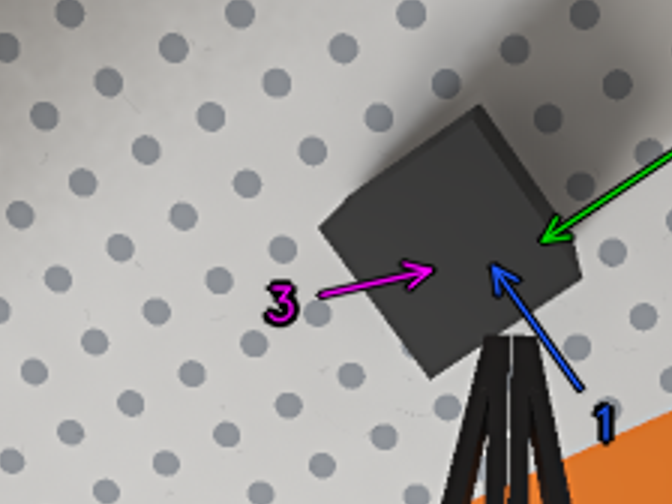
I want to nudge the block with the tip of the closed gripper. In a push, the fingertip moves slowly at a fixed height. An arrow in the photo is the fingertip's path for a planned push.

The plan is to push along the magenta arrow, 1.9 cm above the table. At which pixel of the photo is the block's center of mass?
(456, 232)

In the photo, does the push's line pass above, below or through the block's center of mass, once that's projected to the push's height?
Below it

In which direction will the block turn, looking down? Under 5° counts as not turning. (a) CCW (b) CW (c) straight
a
